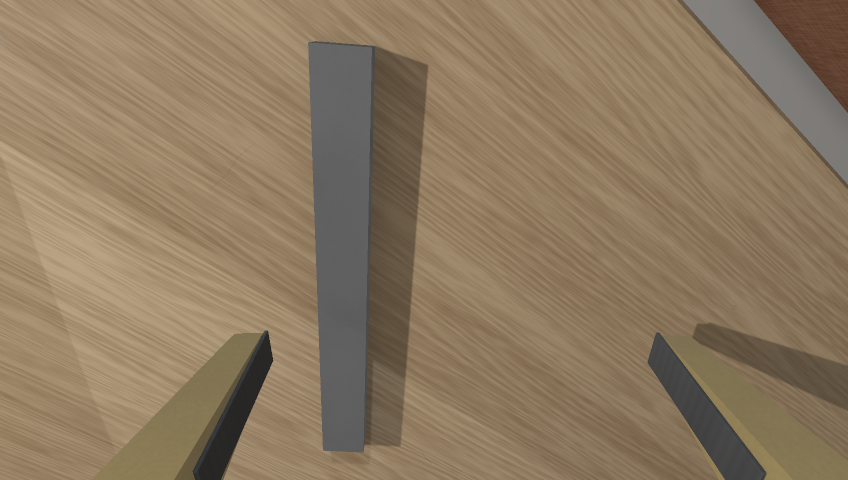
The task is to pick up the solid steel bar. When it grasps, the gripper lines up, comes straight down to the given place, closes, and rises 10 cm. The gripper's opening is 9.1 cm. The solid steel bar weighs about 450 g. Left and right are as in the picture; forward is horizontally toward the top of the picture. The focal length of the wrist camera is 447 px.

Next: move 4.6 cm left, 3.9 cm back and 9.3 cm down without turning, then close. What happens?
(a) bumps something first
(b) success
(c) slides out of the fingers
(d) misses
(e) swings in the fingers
b

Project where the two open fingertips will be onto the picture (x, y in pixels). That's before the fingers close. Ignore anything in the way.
[243, 281] and [440, 283]
